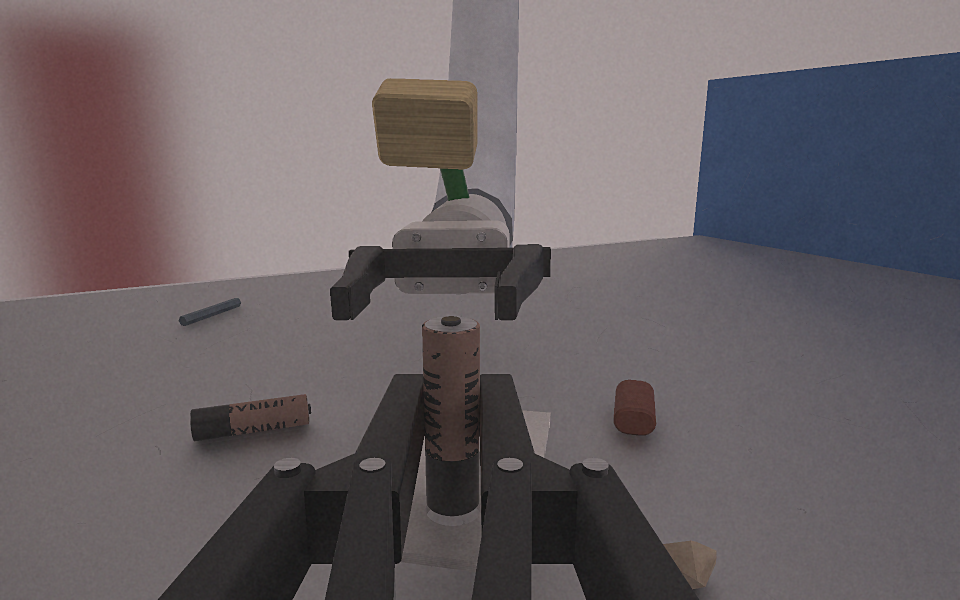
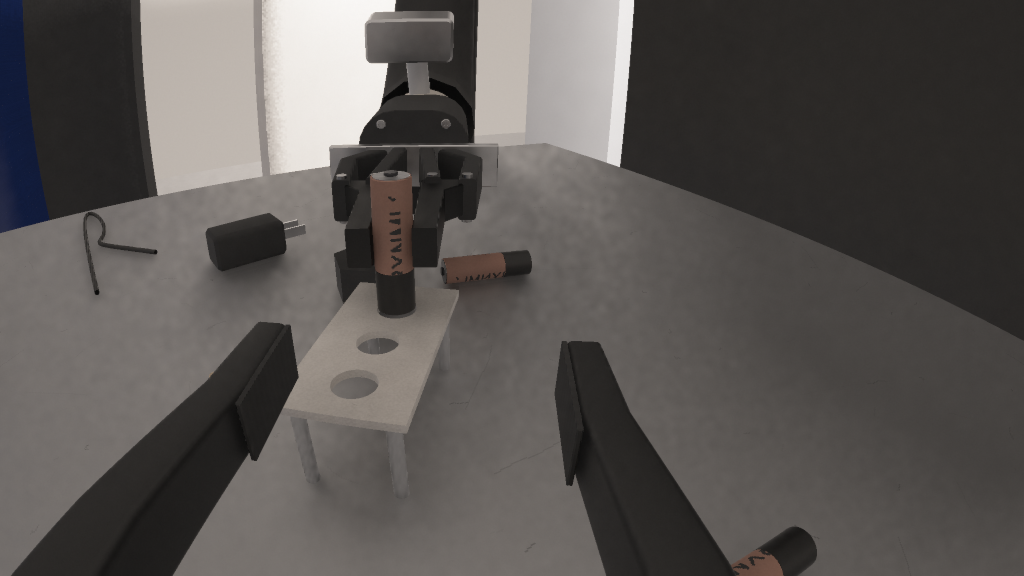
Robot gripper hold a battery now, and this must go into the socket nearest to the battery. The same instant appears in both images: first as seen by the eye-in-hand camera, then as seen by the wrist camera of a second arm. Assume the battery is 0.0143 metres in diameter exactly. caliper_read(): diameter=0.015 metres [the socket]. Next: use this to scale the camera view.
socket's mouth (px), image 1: [453, 508]
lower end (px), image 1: [453, 501]
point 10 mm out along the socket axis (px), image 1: [453, 475]
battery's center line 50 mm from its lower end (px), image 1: [450, 323]
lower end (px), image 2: [396, 306]
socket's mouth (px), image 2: [396, 308]
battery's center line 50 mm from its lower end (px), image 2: [390, 175]
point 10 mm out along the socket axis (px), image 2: [395, 284]
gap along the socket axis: 1.4 mm
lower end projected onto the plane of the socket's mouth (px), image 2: [397, 310]
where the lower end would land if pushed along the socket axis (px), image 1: [453, 506]

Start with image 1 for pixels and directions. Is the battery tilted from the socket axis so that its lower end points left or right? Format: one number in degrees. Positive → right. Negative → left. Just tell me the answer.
0

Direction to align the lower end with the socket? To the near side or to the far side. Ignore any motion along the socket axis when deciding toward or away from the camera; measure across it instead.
near side

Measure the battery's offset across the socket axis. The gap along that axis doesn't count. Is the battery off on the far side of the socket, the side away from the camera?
Yes
